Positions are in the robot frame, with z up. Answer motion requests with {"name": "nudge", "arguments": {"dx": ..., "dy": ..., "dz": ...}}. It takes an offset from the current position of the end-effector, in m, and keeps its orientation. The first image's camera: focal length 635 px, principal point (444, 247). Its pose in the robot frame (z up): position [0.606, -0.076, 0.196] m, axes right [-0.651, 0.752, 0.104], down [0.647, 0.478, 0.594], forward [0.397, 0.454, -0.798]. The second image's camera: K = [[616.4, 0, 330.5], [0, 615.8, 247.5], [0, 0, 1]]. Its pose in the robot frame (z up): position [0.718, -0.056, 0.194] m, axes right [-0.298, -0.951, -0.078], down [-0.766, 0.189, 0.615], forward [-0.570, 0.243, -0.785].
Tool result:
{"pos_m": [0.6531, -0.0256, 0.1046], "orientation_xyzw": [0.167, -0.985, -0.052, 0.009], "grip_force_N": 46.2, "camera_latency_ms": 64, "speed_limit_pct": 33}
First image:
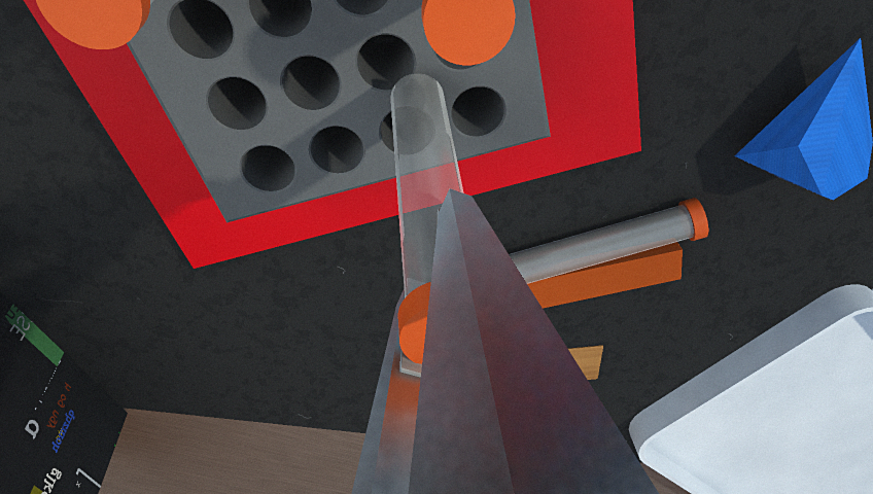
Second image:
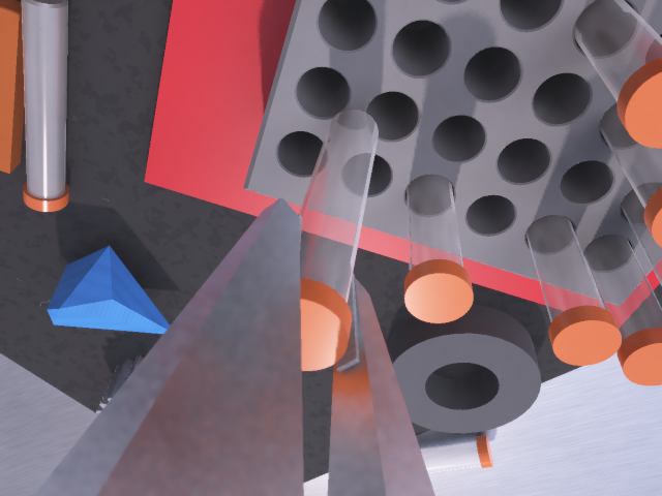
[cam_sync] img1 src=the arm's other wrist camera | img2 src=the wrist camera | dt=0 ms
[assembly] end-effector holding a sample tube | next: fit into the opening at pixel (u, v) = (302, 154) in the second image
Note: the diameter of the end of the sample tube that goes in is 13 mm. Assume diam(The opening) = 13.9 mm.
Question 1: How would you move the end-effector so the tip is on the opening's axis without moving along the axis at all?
{"name": "nudge", "arguments": {"dx": -0.0051, "dy": 0.0166, "dz": 0.0000}}
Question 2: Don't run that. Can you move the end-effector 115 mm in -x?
{"name": "nudge", "arguments": {"dx": -0.1150, "dy": 0.0000, "dz": 0.0000}}
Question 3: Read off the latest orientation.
[0.167, -0.985, -0.052, 0.009]
